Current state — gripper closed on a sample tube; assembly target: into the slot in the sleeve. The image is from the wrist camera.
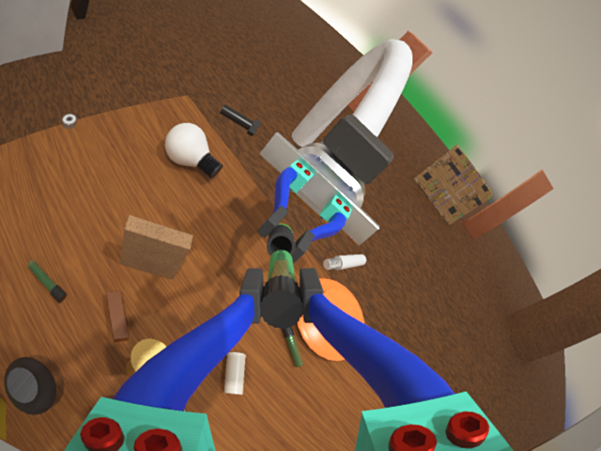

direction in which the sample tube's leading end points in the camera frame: [-0.07, -0.16, 0.99]
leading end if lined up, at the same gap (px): (281, 254)
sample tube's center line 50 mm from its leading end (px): (281, 307)
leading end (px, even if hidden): (281, 260)
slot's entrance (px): (281, 246)
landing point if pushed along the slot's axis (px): (281, 252)
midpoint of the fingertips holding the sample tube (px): (281, 282)

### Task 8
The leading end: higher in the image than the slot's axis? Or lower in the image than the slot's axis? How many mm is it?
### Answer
lower, 2.8 mm

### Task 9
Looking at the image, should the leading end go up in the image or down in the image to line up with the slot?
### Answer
up
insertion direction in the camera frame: [-0.07, -0.16, 0.99]
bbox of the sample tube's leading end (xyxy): [270, 250, 291, 270]
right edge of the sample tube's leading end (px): (291, 260)

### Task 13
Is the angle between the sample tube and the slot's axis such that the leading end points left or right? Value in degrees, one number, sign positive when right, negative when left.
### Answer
0

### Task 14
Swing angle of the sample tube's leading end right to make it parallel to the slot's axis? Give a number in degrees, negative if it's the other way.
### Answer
0

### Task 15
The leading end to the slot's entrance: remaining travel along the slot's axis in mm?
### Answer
Hard to tell from nearly end-on: roughly 7 to 24 mm. A side view would help.
